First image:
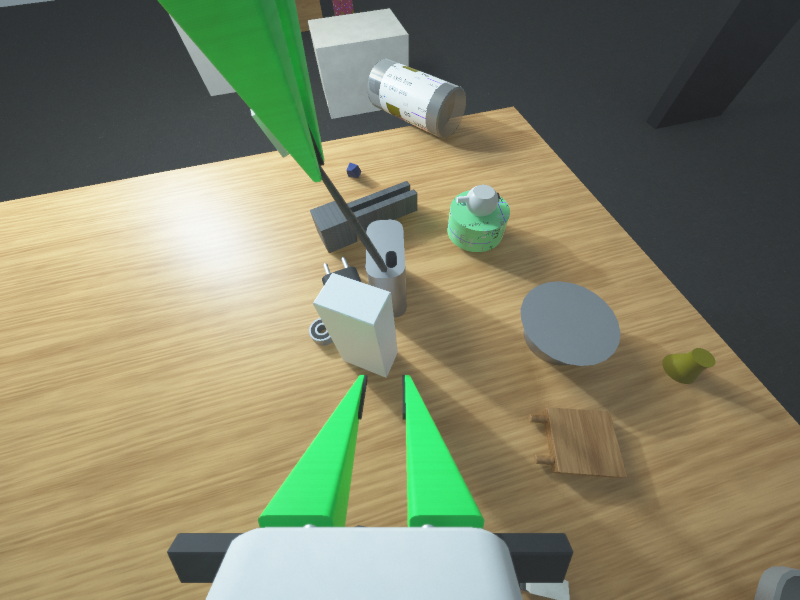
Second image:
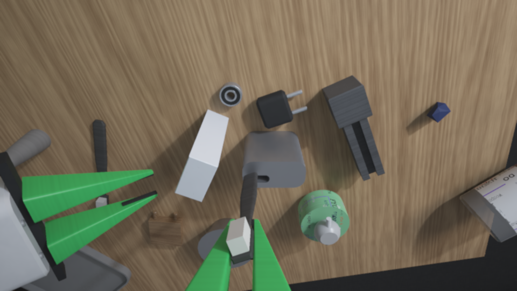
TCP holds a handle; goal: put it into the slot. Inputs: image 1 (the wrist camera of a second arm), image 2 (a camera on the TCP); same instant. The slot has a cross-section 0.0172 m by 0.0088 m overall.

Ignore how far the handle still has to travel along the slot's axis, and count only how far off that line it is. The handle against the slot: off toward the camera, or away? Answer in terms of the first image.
toward the camera
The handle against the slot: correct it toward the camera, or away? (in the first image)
away
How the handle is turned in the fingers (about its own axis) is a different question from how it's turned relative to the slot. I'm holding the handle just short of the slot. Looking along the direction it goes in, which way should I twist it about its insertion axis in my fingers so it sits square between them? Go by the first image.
Clockwise
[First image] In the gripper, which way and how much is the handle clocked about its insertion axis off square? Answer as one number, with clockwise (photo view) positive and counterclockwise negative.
-20°
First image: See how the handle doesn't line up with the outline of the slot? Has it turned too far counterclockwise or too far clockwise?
counterclockwise
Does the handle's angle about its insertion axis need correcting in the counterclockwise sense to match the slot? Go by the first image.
No.
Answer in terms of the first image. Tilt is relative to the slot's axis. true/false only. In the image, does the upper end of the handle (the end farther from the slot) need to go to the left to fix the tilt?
false
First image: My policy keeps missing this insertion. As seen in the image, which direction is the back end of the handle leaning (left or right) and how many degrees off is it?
Left, 17 degrees
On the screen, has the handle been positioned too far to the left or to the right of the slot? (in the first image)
It has been positioned too far to the left.
